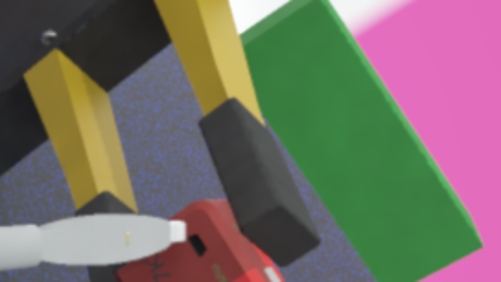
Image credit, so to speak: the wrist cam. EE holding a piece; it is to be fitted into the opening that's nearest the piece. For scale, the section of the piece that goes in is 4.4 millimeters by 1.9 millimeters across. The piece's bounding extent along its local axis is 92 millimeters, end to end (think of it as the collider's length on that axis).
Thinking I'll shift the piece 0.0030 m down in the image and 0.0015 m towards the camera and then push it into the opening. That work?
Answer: Not yet. Swing the piece's back end 7.9° towards the camera, pivoting on its tip. Twist it 34.3° counterclockwise, as seen from its back end. Then make that move, and push it straight in.
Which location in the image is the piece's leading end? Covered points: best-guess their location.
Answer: x=181, y=231
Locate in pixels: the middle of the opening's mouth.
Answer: x=197, y=244
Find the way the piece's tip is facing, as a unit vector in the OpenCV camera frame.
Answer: [0.55, -0.03, 0.83]
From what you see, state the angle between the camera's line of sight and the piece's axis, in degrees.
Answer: 27.0°
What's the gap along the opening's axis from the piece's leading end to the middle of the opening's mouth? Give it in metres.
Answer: 0.0048 m
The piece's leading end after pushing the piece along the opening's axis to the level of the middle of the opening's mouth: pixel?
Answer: x=188, y=230
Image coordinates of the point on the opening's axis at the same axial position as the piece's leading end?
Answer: x=190, y=245
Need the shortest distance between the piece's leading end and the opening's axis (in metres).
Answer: 0.0033 m
